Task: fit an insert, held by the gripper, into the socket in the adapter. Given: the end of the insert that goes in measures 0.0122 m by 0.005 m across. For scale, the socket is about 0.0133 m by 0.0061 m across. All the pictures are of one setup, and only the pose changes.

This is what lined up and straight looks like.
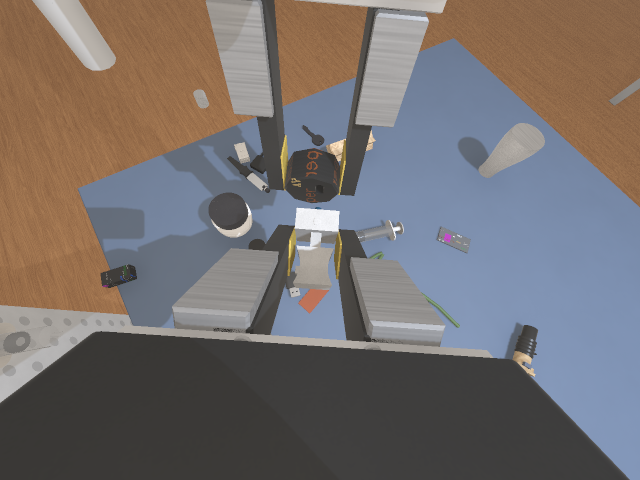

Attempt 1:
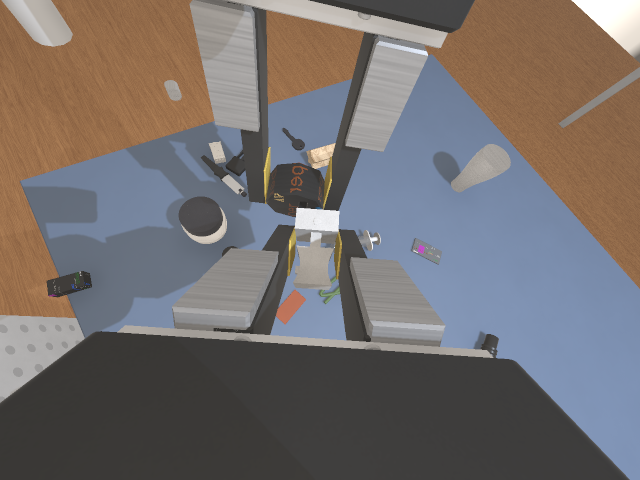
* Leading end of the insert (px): (318, 210)

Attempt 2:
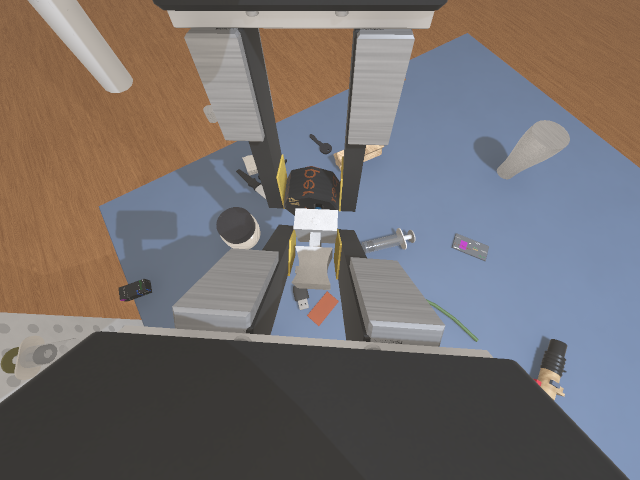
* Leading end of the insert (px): (318, 210)

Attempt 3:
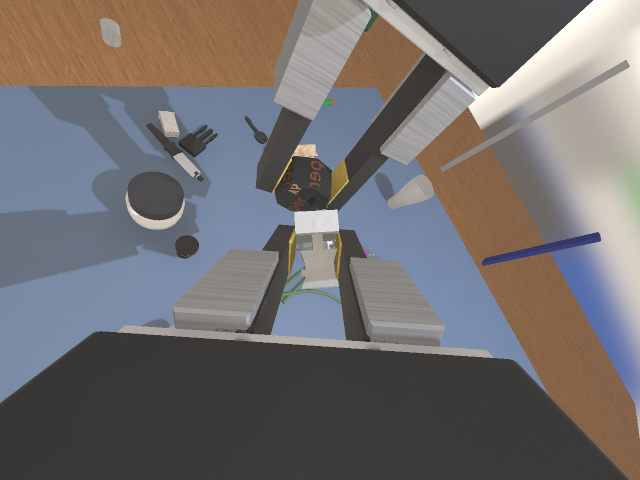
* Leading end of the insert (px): (314, 210)

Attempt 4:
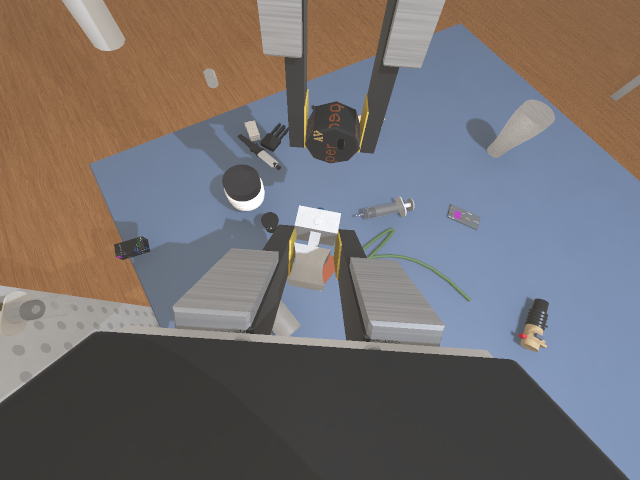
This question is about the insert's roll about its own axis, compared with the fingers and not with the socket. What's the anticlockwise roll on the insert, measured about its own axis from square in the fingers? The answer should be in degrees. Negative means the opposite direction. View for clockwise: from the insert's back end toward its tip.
0
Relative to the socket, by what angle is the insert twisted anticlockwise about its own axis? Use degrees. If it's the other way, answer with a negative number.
0
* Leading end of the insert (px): (320, 210)

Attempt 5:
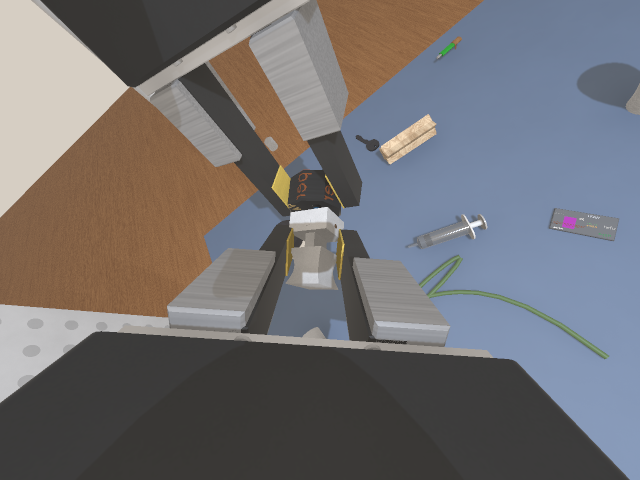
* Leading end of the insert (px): (318, 210)

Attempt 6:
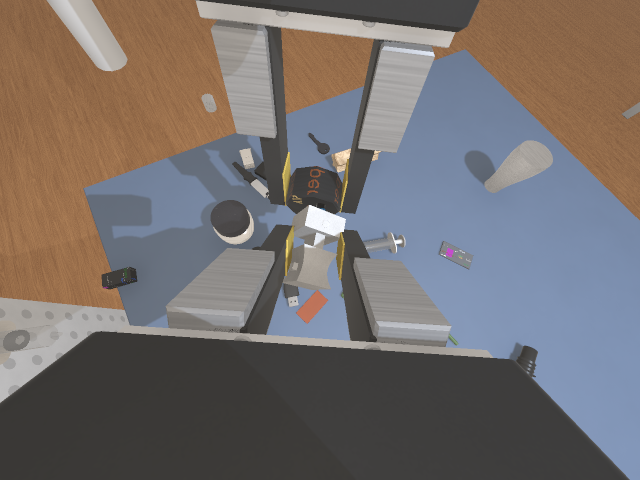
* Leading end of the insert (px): (320, 210)

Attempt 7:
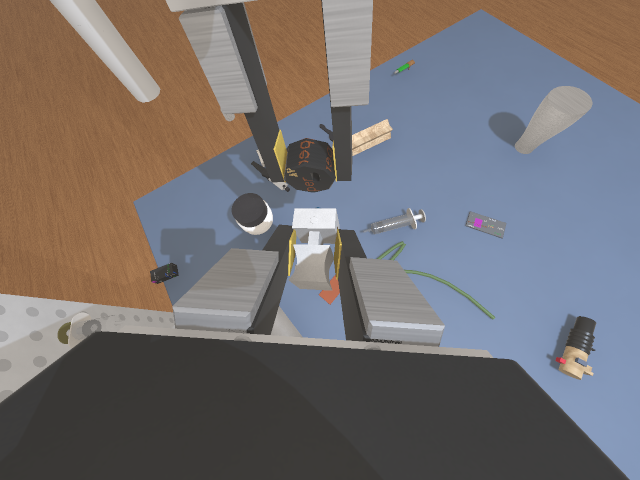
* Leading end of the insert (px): (319, 210)
